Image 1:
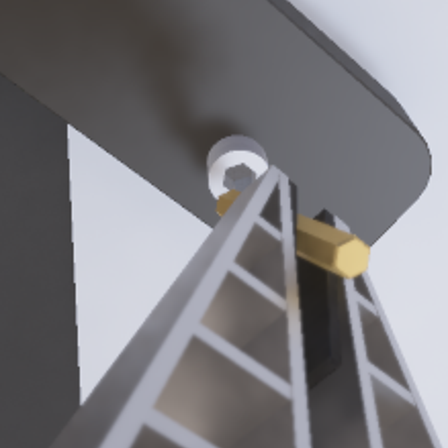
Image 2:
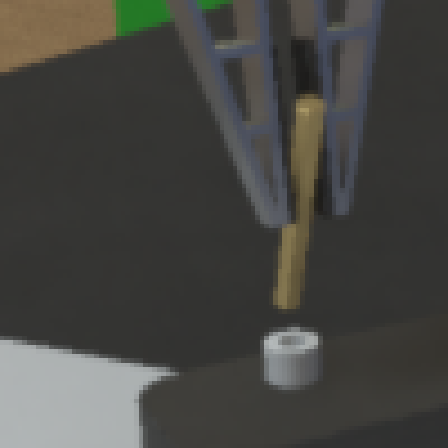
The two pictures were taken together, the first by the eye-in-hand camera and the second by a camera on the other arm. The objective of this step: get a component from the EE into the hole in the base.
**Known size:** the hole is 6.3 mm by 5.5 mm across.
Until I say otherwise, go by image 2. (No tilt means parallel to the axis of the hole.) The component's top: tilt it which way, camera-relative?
Away from the camera.
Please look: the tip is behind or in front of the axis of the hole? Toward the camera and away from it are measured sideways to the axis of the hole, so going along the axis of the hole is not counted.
behind
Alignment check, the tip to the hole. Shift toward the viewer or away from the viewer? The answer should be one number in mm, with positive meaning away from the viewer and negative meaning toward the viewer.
-3
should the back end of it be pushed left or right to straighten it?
left
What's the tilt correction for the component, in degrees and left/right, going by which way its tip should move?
7° right
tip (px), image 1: (230, 205)
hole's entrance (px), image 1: (239, 179)
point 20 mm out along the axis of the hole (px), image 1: (248, 229)
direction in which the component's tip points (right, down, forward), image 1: [-0.44, -0.14, 0.89]
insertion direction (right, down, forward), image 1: [-0.19, -0.42, 0.89]
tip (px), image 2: (287, 302)
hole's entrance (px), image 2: (291, 341)
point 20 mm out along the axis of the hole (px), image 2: (286, 247)
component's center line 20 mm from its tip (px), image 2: (296, 225)
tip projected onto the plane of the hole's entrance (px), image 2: (289, 336)
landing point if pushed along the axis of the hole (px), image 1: (227, 187)
